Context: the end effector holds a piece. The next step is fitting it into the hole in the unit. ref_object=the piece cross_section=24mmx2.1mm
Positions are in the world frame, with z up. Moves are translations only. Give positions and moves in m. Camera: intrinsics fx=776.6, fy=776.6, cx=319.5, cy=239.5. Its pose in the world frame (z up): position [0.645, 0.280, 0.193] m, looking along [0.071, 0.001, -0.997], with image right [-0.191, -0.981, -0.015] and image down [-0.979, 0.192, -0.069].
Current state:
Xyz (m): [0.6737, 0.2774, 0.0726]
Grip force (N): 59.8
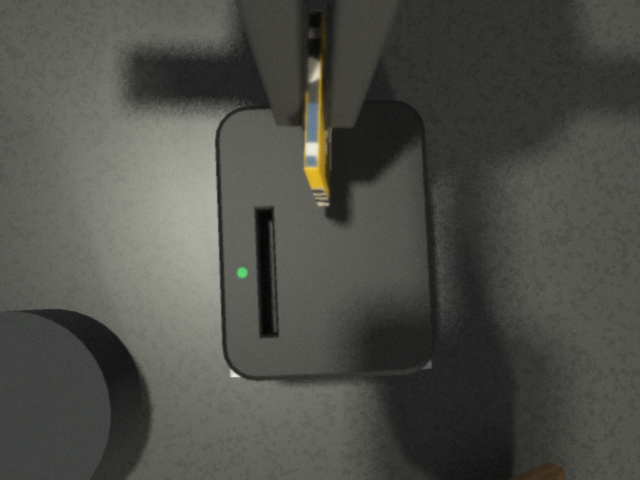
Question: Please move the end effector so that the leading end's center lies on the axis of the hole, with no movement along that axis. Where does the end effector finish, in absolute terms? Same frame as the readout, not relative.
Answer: [0.6526, 0.2933, 0.0726]
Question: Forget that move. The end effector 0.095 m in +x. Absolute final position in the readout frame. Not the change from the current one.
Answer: [0.7687, 0.2774, 0.0726]
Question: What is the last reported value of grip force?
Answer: 59.8 N
